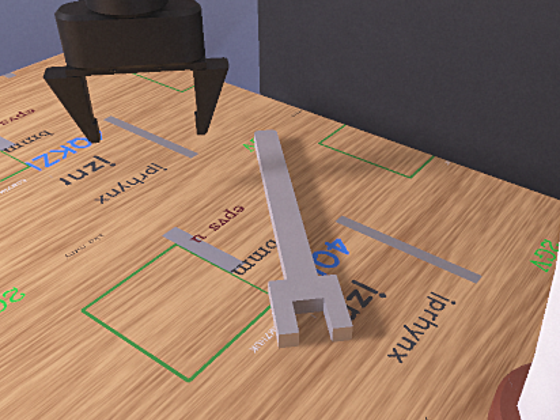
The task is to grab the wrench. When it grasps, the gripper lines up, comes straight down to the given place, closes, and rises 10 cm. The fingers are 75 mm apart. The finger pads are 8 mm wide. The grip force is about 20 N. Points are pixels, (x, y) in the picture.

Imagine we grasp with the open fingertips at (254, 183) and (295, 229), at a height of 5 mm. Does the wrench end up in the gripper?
No
